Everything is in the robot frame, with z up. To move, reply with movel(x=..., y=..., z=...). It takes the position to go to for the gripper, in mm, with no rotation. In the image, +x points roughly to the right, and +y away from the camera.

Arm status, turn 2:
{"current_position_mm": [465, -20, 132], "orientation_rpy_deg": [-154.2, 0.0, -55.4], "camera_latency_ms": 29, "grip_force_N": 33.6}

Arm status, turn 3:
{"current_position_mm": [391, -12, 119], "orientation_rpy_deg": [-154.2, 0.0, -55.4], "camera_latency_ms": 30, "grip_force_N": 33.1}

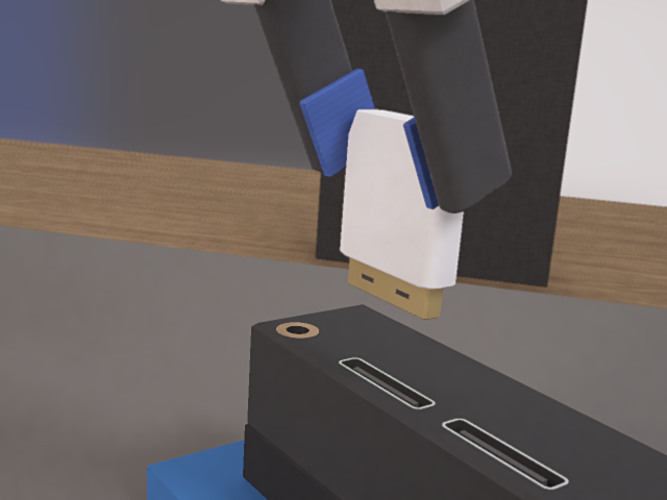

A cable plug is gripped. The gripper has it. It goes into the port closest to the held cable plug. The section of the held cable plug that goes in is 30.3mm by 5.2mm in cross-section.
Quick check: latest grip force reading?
33.1 N
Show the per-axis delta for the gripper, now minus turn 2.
[-74, 8, -13]
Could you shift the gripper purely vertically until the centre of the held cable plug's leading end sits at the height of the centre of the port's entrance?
movel(x=391, y=-12, z=97)
